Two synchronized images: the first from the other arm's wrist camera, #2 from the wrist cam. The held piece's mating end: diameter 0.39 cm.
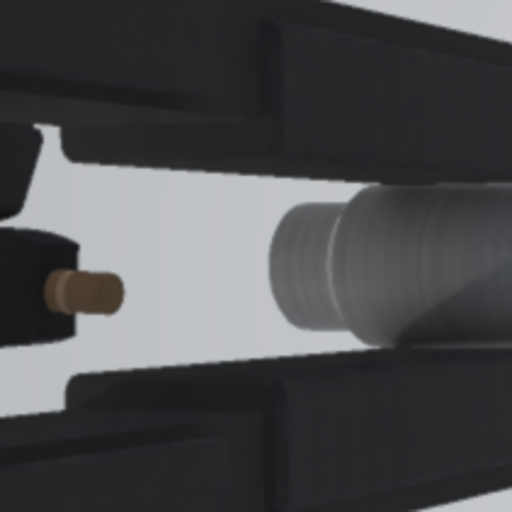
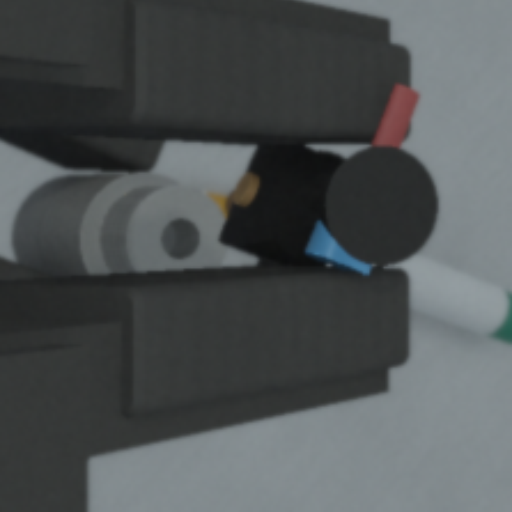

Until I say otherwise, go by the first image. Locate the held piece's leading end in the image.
x=112, y=294

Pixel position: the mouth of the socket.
x=305, y=266

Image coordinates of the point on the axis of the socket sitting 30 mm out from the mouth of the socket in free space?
x=22, y=268

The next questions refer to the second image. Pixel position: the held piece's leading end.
x=243, y=205

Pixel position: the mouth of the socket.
x=180, y=238

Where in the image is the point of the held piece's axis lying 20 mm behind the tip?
x=328, y=205

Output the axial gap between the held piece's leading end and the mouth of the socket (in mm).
17.0

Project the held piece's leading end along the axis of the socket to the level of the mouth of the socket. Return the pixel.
x=157, y=205

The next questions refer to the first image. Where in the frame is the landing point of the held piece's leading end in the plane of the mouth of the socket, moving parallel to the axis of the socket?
x=279, y=293

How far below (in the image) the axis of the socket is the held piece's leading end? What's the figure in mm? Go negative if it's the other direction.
2.4

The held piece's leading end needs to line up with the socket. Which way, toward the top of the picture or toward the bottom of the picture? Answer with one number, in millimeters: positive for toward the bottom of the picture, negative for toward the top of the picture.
-2.4

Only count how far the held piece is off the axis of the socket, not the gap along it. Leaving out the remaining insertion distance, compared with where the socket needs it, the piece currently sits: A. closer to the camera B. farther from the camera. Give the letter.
A

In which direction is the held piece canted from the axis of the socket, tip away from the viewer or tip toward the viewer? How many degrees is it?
9 deg away

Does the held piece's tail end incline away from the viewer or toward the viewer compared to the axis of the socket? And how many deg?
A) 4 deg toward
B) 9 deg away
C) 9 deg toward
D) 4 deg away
C

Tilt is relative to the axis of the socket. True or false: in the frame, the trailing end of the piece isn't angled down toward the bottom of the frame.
True

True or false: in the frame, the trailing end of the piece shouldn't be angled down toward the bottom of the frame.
False

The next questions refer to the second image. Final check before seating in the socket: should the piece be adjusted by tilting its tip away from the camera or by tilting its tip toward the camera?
It should be adjusted by tilting its tip 10° toward the camera.

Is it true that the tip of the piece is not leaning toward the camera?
Yes
